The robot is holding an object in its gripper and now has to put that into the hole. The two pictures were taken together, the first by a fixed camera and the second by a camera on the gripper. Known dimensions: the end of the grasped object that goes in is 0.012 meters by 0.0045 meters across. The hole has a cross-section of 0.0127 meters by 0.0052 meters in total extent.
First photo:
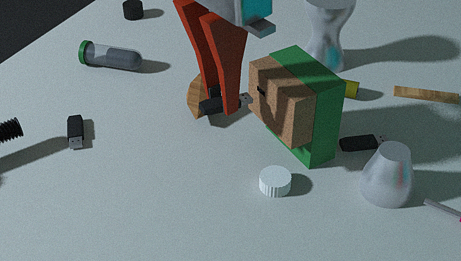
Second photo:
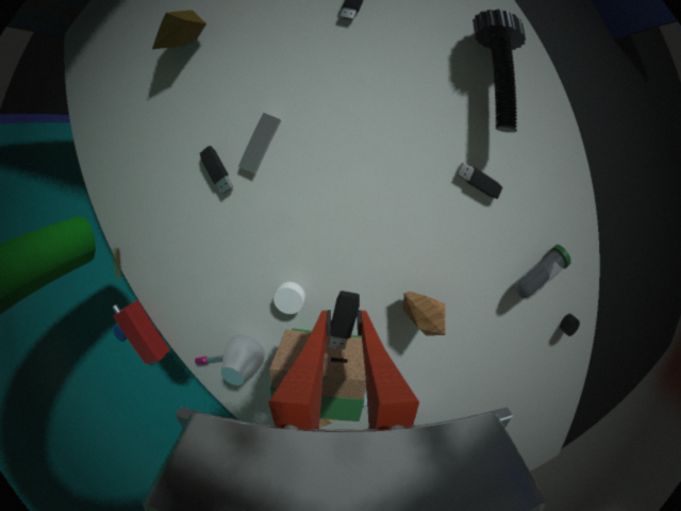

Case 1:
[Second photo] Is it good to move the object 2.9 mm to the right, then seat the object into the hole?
No. Swing the object's rear end 6° to the left and 3° further from the camera, pivoting on its leading end. Then make that move, and guide it straight in.

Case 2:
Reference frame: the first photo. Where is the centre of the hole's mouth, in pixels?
[261, 91]

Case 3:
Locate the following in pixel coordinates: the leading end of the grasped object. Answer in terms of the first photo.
[250, 97]

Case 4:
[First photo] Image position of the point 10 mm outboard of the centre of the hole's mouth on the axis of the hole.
[251, 94]

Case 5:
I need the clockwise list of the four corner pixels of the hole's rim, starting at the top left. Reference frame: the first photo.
[257, 85], [265, 92], [264, 97], [257, 90]

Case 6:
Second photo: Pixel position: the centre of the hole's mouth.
[339, 360]

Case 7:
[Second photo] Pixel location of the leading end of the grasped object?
[336, 346]

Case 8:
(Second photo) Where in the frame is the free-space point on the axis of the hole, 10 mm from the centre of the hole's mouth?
[340, 350]

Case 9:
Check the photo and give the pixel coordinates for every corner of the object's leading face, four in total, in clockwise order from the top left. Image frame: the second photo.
[328, 343], [344, 346], [344, 350], [328, 347]

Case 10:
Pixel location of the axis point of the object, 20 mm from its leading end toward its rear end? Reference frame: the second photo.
[342, 325]

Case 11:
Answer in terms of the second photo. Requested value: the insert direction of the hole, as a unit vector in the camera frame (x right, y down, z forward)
[-0.10, 0.95, 0.30]

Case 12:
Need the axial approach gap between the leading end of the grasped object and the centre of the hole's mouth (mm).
13.2

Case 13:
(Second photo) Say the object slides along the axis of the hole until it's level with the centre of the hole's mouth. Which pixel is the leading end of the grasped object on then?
[335, 359]

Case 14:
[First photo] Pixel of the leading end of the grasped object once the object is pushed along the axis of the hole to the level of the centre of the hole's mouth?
[262, 92]
